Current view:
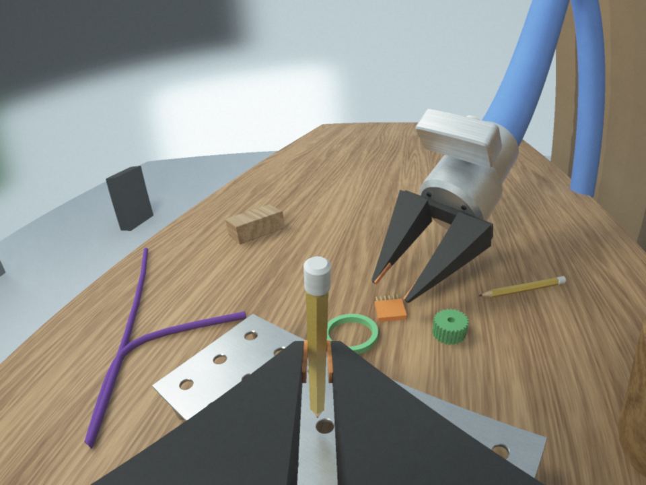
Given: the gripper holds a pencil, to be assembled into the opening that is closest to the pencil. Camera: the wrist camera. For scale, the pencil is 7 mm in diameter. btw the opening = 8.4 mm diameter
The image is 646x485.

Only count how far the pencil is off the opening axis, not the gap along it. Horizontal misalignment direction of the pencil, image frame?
left

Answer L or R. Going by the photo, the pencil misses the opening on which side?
L

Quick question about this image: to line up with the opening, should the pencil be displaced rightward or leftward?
It should be displaced rightward.

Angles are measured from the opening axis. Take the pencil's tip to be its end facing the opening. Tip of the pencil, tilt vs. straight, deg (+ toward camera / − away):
-11.7°

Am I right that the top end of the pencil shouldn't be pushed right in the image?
Yes

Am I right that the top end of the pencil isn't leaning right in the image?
No

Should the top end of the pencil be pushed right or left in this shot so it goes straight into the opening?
Left.
